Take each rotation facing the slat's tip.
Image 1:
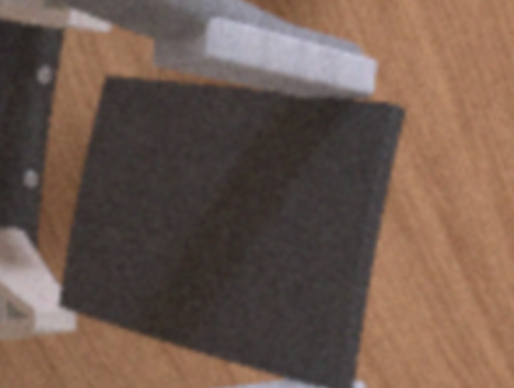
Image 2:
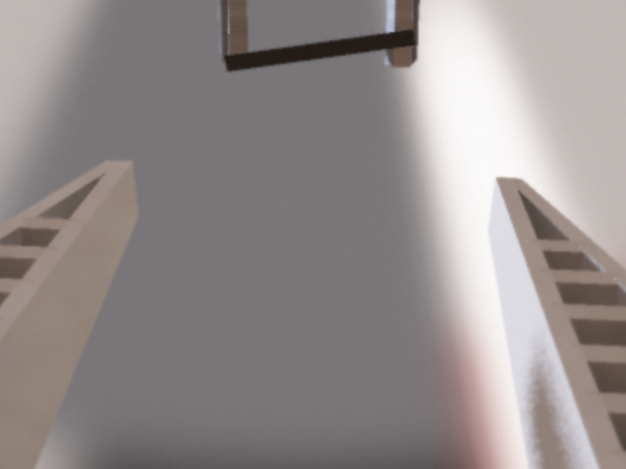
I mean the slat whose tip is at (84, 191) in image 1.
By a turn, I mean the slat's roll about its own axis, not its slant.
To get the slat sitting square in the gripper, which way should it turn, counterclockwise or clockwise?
clockwise
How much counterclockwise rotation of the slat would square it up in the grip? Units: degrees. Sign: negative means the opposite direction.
-8
